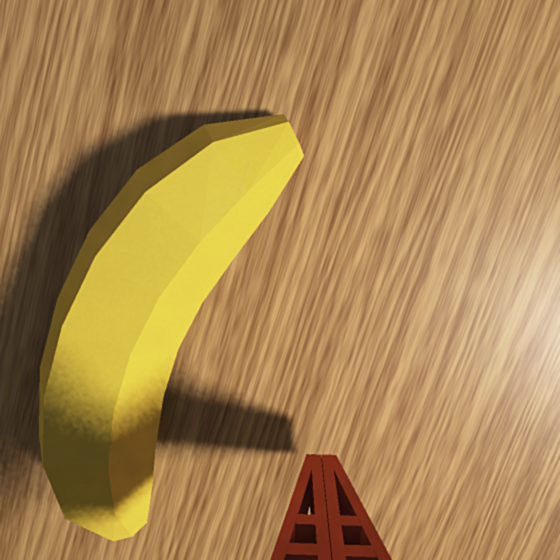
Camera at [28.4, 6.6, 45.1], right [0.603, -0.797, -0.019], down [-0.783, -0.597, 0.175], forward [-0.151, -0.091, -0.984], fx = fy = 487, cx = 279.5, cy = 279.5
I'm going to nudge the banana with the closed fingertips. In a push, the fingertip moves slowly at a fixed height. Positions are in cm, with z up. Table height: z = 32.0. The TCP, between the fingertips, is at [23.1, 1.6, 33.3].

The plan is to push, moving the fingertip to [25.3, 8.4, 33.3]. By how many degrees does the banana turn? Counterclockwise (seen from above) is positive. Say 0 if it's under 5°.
24
